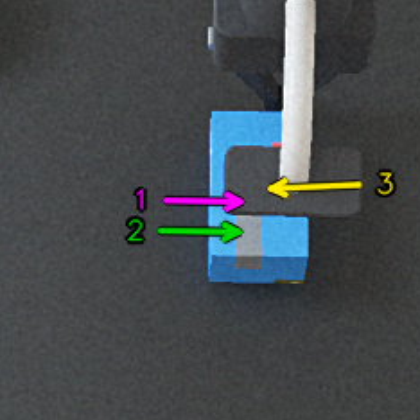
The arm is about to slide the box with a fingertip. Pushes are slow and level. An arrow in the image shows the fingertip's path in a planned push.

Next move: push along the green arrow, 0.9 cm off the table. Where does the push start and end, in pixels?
From (160, 230) to (238, 232)

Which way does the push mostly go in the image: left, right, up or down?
right

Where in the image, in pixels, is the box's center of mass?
(257, 197)

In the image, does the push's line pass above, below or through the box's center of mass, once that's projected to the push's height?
Below it

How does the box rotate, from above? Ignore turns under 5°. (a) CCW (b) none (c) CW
a
